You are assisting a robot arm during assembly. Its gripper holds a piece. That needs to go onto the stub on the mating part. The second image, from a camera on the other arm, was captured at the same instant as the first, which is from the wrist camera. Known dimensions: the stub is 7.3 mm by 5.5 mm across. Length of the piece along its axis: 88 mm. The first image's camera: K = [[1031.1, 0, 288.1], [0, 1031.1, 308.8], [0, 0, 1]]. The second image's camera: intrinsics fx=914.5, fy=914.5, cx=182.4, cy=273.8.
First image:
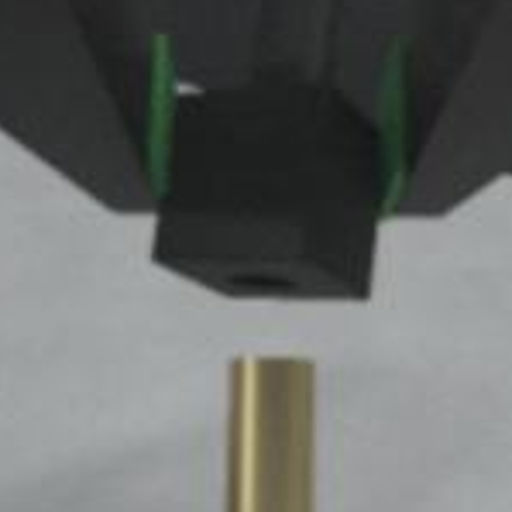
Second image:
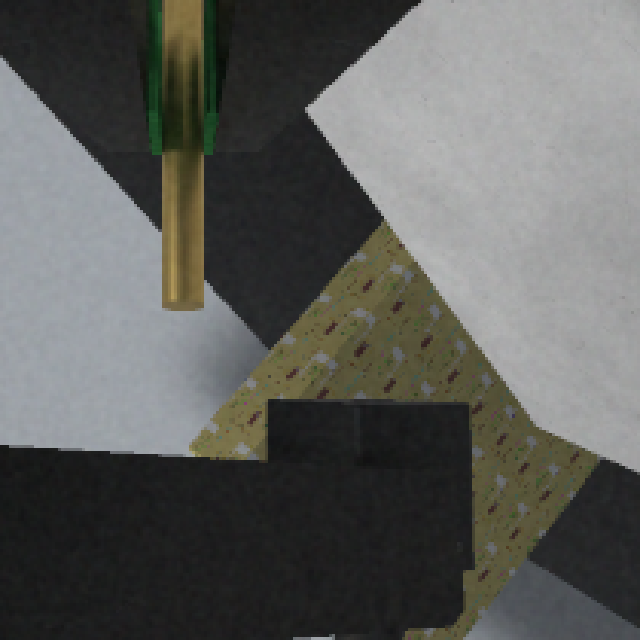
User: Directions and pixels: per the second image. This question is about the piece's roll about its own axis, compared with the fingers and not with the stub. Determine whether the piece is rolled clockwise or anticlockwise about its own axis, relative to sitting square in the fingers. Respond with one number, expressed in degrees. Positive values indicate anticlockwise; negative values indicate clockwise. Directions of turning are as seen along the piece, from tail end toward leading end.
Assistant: -28
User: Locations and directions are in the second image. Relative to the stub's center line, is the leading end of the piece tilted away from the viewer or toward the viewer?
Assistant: toward
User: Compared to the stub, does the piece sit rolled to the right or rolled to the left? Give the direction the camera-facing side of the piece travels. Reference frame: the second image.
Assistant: right
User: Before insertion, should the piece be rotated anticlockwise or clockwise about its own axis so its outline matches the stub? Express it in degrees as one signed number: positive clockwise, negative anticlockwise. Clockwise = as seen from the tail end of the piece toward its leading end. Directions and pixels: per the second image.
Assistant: -28
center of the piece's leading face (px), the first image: (262, 282)
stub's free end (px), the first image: (271, 362)
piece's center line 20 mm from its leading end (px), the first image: (285, 109)
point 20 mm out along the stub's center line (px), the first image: (275, 139)
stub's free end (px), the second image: (182, 305)
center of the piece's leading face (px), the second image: (365, 401)
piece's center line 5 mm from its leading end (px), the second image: (365, 442)
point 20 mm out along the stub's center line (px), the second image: (182, 467)
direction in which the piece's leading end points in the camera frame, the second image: [0.01, -0.99, 0.11]
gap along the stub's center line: 12.1 mm
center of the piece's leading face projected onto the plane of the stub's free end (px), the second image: (360, 303)
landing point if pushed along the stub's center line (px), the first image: (260, 393)
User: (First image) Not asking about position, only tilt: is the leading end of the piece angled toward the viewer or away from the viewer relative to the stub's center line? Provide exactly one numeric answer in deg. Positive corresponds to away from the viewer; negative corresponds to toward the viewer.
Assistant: 1
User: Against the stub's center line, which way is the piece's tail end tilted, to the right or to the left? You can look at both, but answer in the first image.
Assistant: right
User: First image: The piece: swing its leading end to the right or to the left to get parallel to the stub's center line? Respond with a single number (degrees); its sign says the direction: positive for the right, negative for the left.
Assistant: 7
